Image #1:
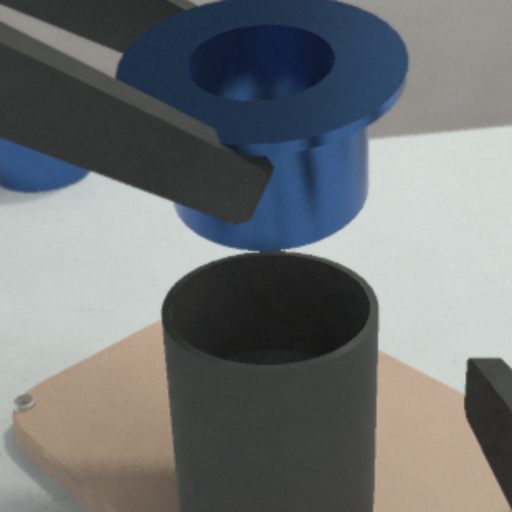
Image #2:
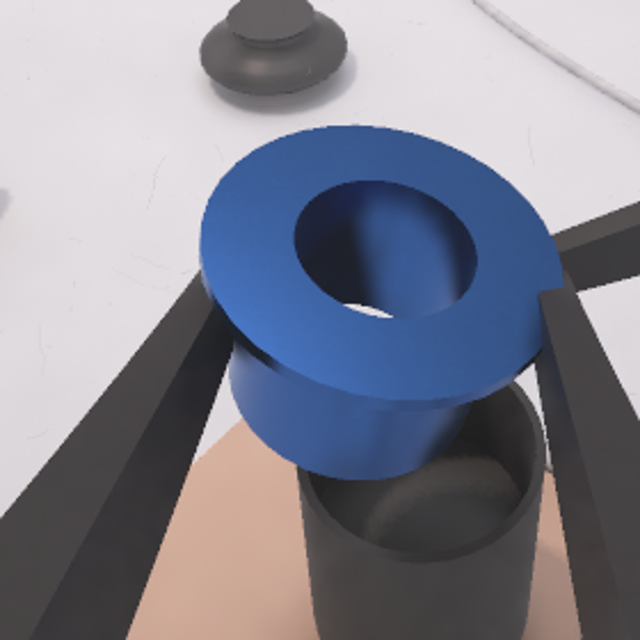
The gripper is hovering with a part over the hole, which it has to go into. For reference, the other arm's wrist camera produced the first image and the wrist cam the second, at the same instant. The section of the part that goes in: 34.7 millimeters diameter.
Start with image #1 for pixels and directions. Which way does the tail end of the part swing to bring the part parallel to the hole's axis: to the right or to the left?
Right
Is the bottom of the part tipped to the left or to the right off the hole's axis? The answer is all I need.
Right
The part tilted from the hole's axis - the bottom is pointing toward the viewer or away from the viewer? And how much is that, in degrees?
12° away
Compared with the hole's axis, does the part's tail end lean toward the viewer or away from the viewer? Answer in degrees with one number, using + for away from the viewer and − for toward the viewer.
-12
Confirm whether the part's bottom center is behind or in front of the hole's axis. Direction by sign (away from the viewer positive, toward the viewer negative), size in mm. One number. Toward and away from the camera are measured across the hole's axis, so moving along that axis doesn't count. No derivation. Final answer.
10
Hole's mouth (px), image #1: [269, 304]
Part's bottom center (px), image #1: [269, 185]
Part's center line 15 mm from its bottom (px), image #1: [264, 115]
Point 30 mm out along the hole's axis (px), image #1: [264, 148]
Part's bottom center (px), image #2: [352, 369]
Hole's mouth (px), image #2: [421, 443]
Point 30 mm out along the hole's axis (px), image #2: [421, 310]
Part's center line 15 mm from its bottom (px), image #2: [371, 299]
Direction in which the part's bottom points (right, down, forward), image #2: [-0.22, 0.78, 0.58]
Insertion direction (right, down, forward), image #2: [-0.01, 0.81, 0.59]
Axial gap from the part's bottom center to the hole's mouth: 18 mm
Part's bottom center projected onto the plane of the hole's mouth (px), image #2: [357, 447]
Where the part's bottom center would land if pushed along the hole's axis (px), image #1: [272, 275]
